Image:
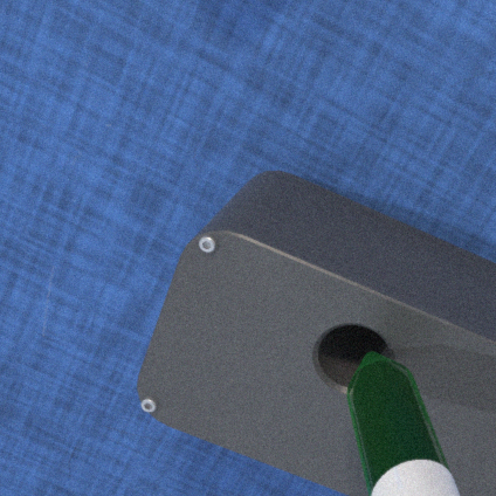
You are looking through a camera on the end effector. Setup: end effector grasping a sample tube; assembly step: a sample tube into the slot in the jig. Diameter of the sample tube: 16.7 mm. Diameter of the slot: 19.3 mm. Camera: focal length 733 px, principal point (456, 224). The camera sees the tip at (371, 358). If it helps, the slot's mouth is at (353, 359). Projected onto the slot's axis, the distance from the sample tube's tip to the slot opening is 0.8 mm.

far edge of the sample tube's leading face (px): (369, 365)
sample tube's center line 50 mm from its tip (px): (411, 488)
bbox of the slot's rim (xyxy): [317, 327, 390, 391]
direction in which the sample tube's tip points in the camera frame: [-0.26, -0.35, 0.90]
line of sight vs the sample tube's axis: 32°
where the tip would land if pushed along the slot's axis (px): (372, 357)
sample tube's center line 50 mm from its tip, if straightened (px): (335, 495)
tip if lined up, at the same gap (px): (353, 361)
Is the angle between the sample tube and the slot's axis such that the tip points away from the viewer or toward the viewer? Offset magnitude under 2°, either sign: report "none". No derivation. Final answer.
away
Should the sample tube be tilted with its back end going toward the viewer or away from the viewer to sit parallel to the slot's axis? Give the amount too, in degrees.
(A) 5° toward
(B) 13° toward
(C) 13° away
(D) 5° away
D
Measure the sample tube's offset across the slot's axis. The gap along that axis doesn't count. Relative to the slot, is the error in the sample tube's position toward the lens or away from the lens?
Toward the lens
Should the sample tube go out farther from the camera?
Yes
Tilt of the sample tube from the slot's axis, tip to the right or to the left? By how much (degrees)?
left, 16°
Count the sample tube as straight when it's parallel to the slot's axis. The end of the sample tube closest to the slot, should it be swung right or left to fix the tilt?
It should be swung right.
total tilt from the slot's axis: 17°
